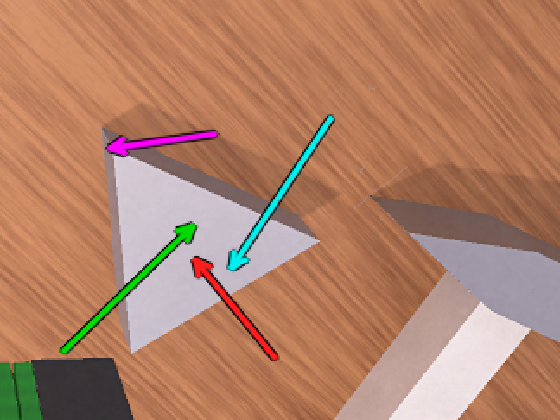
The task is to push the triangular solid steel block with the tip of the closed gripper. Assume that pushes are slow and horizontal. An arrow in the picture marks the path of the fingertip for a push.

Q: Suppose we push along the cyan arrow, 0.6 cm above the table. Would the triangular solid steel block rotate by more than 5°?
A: Yes

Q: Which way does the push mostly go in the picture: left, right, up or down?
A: down

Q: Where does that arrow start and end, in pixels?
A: From [330, 118] to [232, 267]
